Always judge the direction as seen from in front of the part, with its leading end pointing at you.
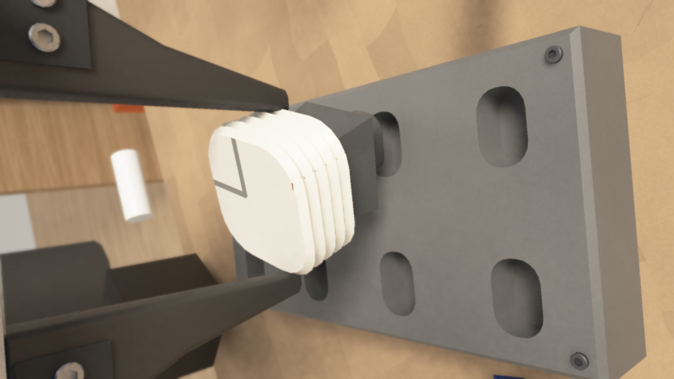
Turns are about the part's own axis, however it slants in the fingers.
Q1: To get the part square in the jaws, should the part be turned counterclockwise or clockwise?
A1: clockwise
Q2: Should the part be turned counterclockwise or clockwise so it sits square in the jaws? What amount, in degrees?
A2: clockwise, 19.6°
